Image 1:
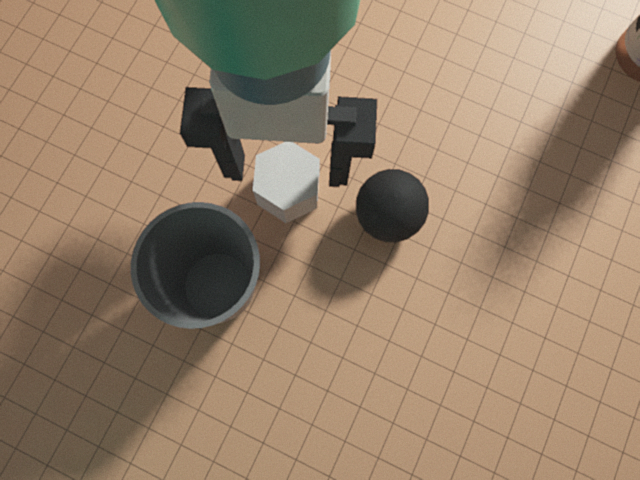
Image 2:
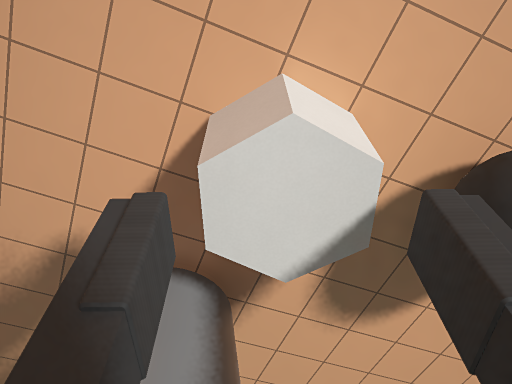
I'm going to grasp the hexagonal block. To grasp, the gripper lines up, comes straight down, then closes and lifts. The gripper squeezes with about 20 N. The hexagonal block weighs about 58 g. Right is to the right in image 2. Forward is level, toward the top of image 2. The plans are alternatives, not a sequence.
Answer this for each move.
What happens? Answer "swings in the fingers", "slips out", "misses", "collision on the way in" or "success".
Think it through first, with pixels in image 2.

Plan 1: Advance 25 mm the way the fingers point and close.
Open fingertips: (186, 177) and (383, 175)
Their height above the table: 17 mm
Way in: clear.
The fingers overlap it by 18 mm from their tips.
Width at the pads: 45 mm
Once gripped, the pads press on it head-on.
Weight: about 58 g
Center of mass: (284, 177), 0 mm horizontally from the middle of where it's gripped
The pads can hold that.
Answer: success

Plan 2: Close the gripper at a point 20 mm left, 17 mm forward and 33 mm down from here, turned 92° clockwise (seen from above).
Open fingertips: (218, 200) and (215, 3)
Their height above the table: 10 mm
Way in: a finger hits the hexagonal block at (245, 266).
Answer: collision on the way in

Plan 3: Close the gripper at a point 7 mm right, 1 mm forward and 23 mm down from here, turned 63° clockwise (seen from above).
Open fingertips: (264, 88) and (345, 245)
Their height above the table: 19 mm
Way in: clear.
The fingers overlap it by 16 mm from their tips.
Width at the pads: 46 mm
Once gripped, the pads press on it head-on.
Weight: about 58 g
Center of mass: (284, 177), 8 mm horizontally from the middle of where it's gripped
The pads can hold that.
Answer: success

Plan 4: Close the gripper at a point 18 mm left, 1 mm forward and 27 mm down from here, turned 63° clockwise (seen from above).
Open fingertips: (169, 82) and (268, 237)
Their height above the table: 15 mm
Way in: a finger hits the hexagonal block at (285, 282).
Answer: collision on the way in

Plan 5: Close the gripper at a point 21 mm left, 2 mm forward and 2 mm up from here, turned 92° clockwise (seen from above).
Open fingertips: (210, 308) and (203, 100)
Their height above the table: 44 mm
Way in: clear.
Between the pads: nothing. They close 9 mm short of it.
Answer: misses
